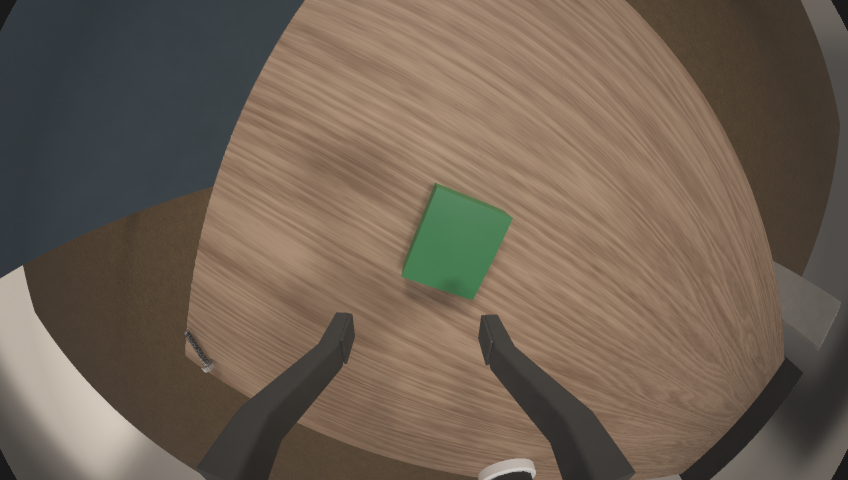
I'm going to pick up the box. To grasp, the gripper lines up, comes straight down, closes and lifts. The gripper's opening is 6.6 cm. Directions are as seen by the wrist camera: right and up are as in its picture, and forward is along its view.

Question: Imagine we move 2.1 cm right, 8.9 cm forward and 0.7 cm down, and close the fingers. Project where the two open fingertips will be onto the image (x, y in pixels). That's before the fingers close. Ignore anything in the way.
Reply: [404, 303] and [484, 303]

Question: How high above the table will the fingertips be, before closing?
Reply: 0.4 cm

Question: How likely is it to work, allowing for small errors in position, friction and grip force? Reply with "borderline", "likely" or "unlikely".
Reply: unlikely

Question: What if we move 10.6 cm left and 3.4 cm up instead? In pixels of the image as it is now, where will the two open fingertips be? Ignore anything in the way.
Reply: [197, 257] and [284, 261]

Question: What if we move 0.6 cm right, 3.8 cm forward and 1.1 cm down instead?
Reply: [376, 325] and [477, 326]
